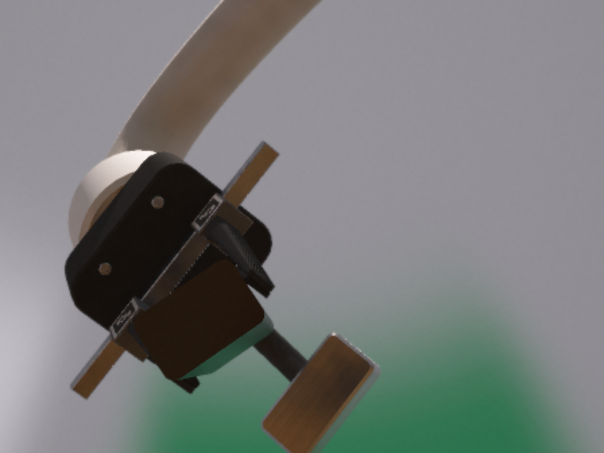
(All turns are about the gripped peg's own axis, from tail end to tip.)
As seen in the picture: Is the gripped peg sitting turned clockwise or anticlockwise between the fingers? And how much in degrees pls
17° clockwise
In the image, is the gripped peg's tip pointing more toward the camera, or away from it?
Toward
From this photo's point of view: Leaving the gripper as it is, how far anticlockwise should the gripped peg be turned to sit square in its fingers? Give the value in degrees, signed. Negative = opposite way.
+17
